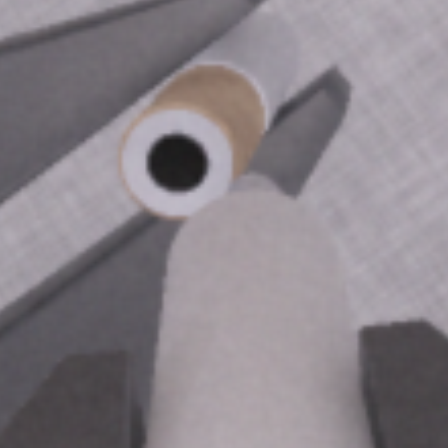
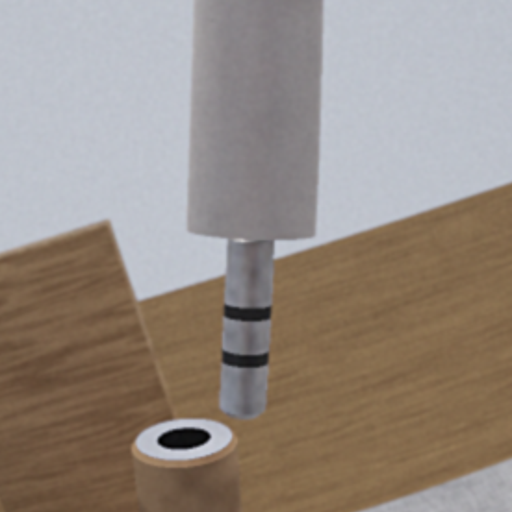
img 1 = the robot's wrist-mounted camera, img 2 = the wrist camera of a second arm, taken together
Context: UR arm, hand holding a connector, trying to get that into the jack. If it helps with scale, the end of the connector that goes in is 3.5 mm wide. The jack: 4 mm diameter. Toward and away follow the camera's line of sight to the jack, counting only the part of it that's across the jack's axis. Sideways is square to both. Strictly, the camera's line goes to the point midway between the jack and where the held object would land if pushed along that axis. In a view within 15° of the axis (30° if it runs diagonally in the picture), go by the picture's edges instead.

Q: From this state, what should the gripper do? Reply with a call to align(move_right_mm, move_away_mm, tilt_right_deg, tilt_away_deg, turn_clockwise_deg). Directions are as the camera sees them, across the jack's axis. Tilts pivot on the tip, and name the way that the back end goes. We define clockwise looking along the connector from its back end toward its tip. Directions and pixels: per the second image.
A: align(-4.5, -2.6, -7, -4, 0)
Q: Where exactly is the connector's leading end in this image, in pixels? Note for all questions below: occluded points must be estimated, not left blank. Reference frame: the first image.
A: (252, 197)
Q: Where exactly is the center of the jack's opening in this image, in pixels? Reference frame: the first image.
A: (177, 163)
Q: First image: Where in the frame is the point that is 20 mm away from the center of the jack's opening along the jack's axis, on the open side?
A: (116, 245)
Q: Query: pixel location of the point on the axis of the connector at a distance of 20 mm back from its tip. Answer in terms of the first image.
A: (255, 308)
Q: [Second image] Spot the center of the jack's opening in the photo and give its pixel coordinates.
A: (183, 438)
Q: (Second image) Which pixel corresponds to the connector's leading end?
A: (242, 414)
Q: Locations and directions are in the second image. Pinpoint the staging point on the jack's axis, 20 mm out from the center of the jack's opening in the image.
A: (159, 167)
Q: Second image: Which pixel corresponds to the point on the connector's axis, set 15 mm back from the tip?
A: (251, 218)
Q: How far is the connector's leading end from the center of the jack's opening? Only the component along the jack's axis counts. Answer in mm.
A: 0.5 mm
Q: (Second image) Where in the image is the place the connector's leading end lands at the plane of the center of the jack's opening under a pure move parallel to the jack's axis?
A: (242, 419)
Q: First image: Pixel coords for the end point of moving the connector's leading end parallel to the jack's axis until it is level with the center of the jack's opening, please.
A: (253, 195)
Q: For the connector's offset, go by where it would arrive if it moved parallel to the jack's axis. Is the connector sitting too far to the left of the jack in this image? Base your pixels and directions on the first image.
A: No
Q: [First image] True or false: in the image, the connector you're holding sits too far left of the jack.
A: False
